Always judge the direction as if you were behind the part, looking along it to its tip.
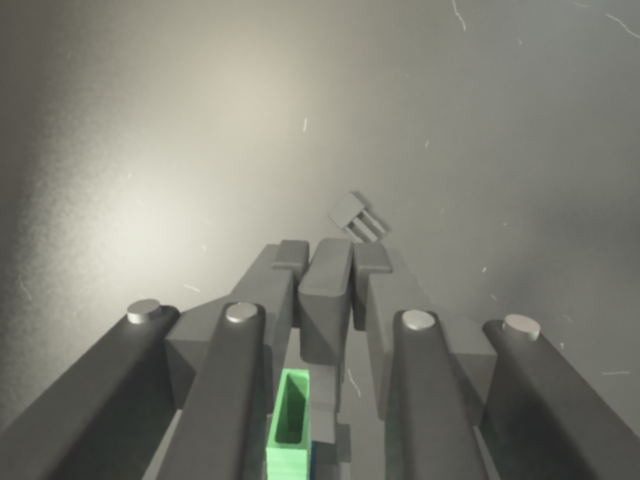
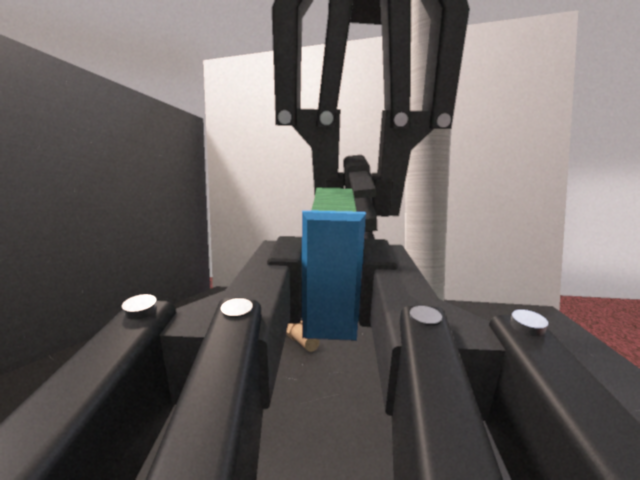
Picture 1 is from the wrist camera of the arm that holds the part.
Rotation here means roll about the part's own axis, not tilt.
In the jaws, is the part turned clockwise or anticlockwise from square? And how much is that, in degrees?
clockwise, 7 degrees
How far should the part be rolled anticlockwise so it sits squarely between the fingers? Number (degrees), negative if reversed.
7
